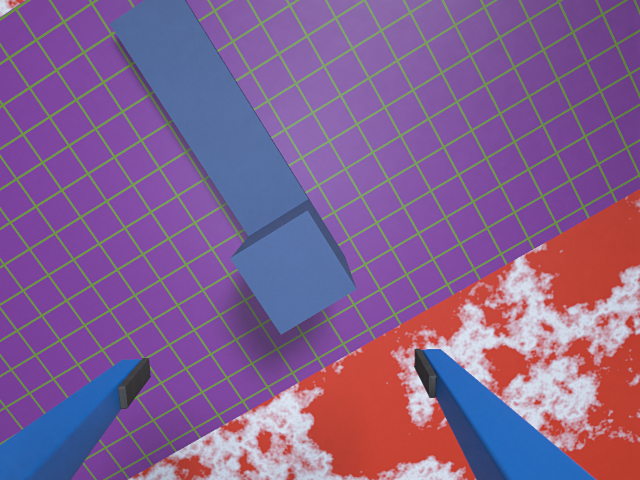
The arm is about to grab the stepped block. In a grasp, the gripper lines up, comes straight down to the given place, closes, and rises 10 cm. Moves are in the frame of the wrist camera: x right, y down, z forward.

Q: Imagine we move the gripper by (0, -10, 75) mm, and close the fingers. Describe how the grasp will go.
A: It slips out as the fingers close.

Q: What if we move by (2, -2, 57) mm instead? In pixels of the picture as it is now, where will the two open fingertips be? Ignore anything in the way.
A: (207, 325) and (391, 319)
